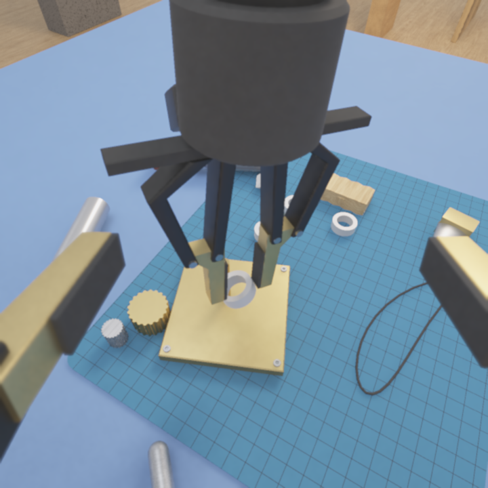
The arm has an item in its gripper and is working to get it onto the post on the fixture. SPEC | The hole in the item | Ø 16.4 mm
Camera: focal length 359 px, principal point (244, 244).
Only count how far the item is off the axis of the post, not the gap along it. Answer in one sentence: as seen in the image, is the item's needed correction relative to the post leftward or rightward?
Its needed correction is leftward.

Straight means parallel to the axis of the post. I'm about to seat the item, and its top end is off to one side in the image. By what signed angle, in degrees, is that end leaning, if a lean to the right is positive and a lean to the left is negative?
-19.7°

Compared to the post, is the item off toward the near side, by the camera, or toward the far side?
Toward the near side, 29.8 mm.

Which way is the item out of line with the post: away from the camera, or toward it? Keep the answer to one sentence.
It is out of line toward the camera.

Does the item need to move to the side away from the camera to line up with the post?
Yes
